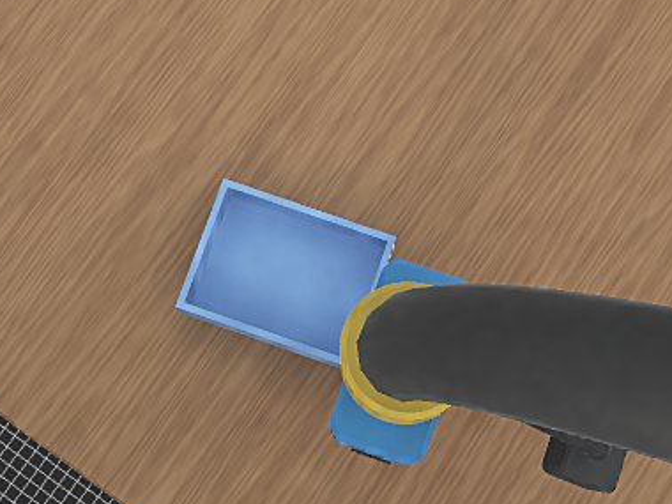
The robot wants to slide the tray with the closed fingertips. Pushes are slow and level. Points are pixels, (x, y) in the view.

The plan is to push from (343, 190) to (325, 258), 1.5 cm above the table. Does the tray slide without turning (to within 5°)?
No
